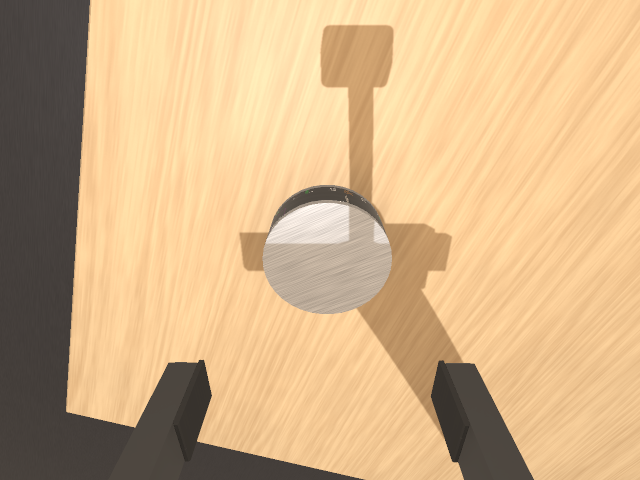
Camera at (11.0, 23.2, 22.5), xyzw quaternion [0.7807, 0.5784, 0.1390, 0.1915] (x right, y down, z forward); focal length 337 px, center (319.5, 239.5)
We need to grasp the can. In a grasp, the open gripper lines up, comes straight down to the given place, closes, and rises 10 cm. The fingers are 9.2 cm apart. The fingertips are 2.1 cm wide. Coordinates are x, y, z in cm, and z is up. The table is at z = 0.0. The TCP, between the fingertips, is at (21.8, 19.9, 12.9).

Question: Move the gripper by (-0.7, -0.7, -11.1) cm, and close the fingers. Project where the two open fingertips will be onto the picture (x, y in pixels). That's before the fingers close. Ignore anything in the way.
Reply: (243, 241) and (375, 241)

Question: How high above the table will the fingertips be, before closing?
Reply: 1.8 cm

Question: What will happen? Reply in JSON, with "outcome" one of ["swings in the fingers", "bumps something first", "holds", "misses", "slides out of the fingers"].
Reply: {"outcome": "bumps something first"}

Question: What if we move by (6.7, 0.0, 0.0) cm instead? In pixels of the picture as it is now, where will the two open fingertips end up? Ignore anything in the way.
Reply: (267, 468) and (453, 469)

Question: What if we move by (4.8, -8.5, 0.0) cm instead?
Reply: (97, 475) and (278, 476)

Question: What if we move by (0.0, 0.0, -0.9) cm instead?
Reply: (214, 360) and (427, 360)
